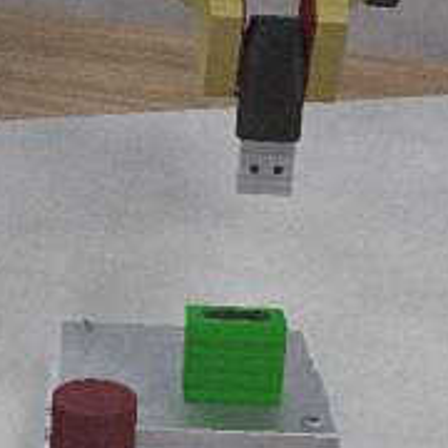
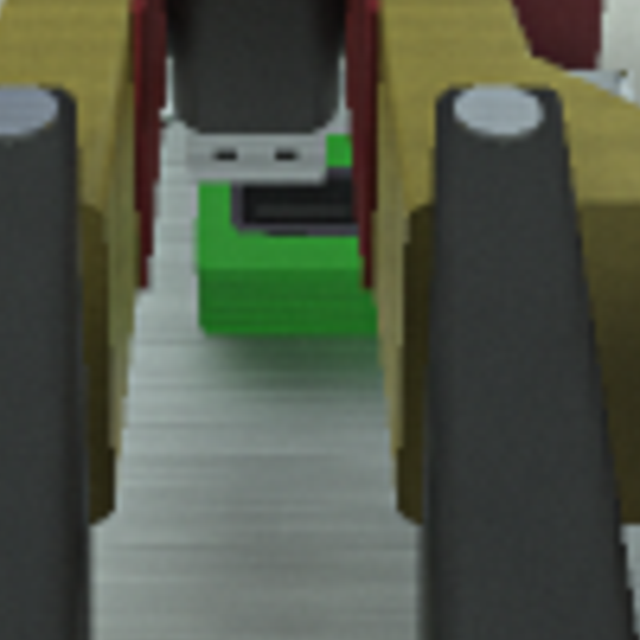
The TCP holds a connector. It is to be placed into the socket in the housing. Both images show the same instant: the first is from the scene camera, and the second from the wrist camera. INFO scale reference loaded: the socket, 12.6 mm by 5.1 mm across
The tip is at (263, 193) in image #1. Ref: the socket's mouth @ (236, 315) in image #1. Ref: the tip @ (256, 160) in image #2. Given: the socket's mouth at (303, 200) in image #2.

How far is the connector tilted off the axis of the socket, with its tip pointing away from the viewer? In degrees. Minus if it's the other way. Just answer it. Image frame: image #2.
-1
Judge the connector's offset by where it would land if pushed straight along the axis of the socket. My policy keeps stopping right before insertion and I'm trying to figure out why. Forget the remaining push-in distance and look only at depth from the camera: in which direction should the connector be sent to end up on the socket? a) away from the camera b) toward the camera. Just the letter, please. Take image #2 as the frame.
a
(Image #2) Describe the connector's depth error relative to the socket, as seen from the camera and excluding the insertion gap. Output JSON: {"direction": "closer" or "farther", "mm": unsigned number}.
{"direction": "closer", "mm": 7.6}
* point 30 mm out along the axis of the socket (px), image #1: (245, 180)
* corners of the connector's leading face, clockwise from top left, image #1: (235, 189), (289, 191), (291, 196), (237, 194)
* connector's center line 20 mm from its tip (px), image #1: (270, 101)
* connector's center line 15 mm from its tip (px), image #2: (256, 77)
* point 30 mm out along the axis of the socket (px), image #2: (310, 61)
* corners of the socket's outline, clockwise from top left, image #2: (241, 176), (363, 176), (365, 225), (241, 224)
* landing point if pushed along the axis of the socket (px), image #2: (255, 273)
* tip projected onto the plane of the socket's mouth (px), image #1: (255, 307)
